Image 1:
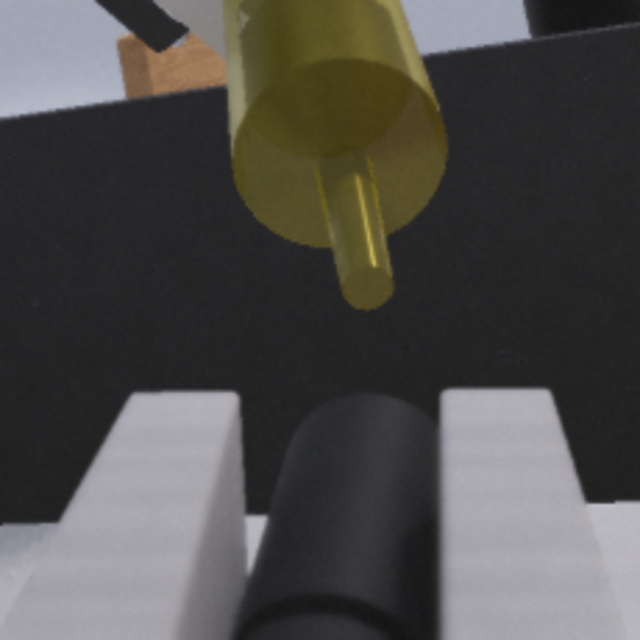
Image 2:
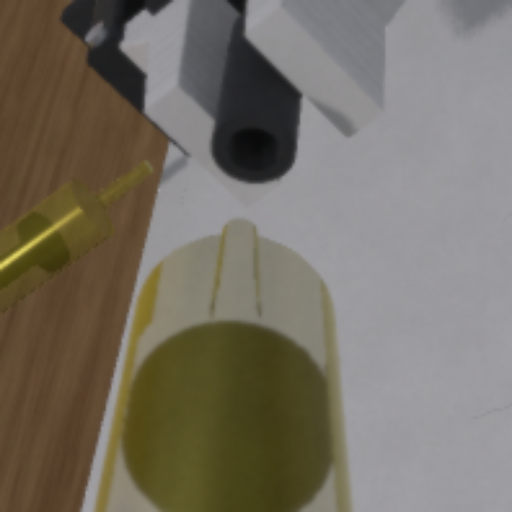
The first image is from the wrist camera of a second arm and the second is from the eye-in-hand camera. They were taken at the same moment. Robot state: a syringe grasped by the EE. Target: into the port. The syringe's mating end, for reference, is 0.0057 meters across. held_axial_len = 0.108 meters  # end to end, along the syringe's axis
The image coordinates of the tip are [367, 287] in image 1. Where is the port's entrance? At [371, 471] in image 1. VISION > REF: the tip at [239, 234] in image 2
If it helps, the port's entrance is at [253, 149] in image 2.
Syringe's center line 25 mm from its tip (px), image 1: [339, 148]
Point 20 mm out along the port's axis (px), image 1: [398, 337]
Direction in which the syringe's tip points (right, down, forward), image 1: [0.15, 0.37, -0.92]
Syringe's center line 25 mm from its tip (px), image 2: [234, 332]
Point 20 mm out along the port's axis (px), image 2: [240, 241]
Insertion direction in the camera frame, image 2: [0.09, -0.61, 0.79]
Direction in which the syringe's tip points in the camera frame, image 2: [0.03, -0.38, 0.92]
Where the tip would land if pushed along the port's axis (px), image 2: [255, 126]
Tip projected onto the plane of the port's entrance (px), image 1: [329, 433]

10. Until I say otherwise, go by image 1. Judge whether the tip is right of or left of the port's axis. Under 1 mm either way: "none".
Left

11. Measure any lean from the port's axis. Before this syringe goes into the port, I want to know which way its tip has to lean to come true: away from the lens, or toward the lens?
Toward the lens

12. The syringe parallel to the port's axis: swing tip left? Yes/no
Yes

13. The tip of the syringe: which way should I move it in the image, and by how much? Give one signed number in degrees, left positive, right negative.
14.9°

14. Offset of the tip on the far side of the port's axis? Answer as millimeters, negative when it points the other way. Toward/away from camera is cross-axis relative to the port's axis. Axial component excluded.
-2.1

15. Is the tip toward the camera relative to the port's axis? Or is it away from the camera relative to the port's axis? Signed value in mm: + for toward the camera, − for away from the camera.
2.1

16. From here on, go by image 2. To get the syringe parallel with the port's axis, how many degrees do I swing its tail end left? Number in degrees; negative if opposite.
2.1

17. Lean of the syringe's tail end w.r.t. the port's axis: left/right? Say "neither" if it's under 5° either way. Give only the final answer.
neither
